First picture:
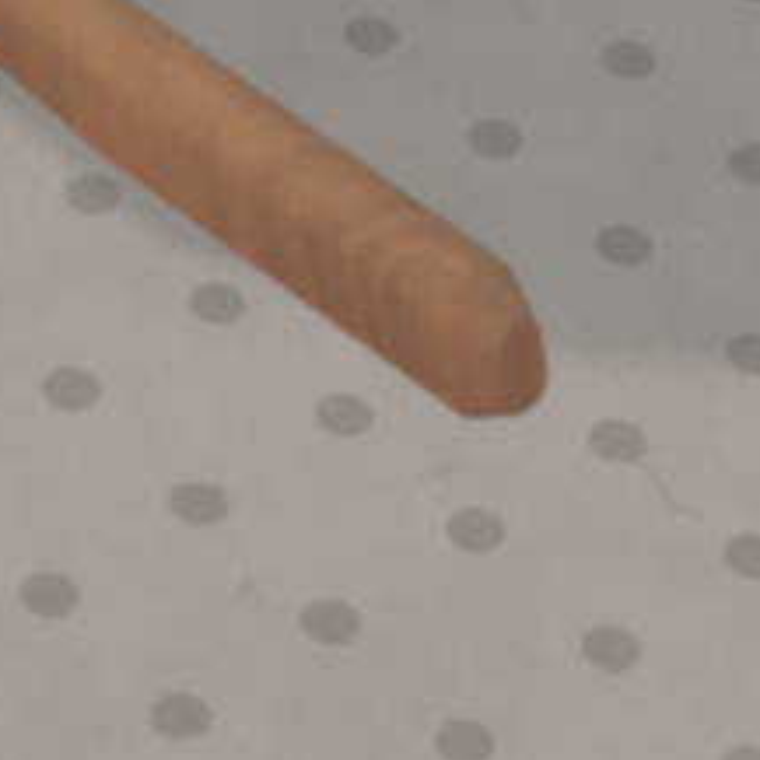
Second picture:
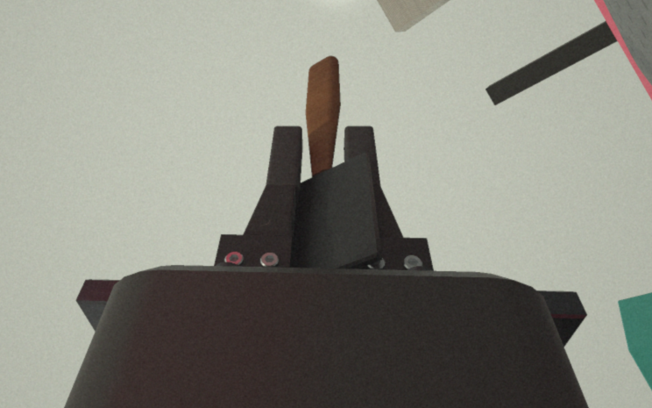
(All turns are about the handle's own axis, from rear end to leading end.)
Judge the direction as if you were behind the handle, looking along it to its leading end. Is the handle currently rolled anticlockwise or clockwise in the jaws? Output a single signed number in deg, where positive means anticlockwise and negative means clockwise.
31

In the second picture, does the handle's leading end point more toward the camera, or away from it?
away

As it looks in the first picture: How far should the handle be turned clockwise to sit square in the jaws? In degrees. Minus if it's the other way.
-31

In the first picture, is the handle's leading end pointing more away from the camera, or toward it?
toward
